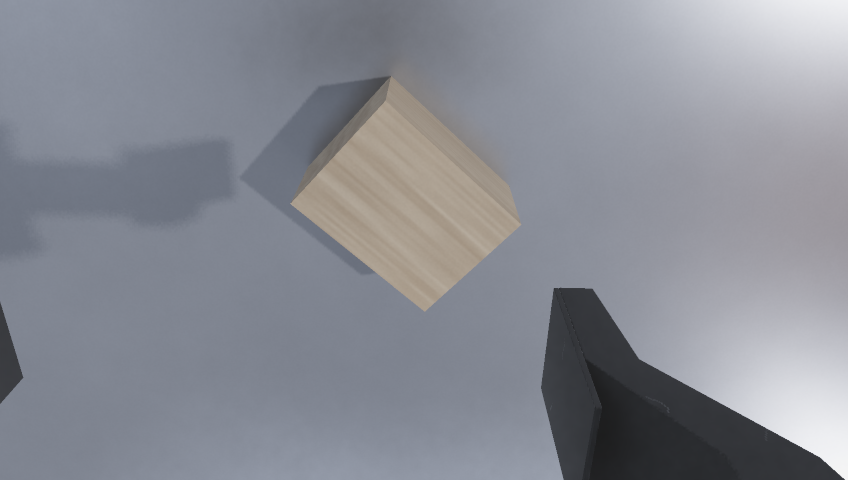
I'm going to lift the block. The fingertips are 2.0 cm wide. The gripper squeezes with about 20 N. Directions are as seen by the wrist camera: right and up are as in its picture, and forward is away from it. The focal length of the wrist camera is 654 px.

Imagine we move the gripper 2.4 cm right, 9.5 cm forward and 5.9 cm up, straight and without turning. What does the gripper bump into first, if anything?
Nothing

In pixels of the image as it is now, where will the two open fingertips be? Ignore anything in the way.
(281, 97) and (565, 104)

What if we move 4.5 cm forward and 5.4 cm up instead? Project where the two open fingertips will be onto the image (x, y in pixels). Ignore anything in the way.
(131, 70) and (510, 79)

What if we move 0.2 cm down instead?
(9, 342) and (546, 353)

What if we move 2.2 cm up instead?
(9, 196) and (546, 208)

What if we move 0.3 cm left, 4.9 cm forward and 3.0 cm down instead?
(128, 427) and (497, 434)

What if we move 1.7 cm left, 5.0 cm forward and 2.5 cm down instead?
(69, 406) and (435, 413)
